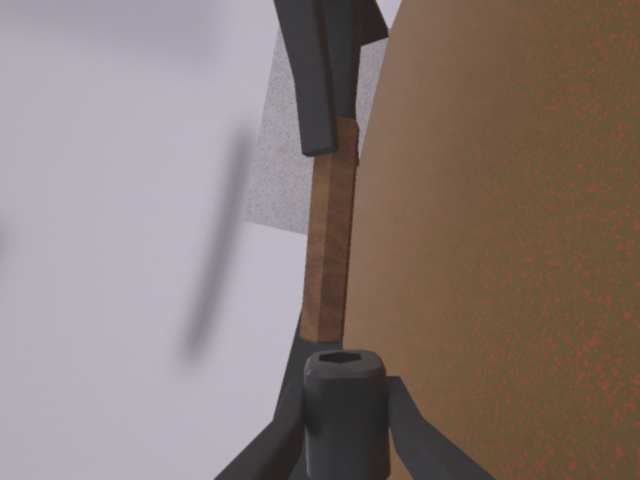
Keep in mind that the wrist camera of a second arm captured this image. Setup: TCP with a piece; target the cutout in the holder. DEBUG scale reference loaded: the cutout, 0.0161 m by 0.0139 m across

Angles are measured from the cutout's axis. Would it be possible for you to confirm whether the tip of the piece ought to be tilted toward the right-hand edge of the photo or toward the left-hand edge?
It ought to be tilted toward the right-hand edge.

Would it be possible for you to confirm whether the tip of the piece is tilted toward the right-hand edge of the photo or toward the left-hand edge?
It is tilted toward the left-hand edge.

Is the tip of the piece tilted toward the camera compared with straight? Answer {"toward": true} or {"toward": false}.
{"toward": false}

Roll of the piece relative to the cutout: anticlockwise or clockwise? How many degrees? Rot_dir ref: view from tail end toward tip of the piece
clockwise, 9°

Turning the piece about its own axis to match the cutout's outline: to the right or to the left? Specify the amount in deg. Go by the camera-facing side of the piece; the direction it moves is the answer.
right, 9°
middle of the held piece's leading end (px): (321, 339)
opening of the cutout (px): (340, 357)
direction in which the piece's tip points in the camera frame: [-0.08, 1.00, -0.02]
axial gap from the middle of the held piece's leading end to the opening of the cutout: 5.9 mm
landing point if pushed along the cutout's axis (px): (322, 357)
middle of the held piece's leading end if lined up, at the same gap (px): (339, 339)
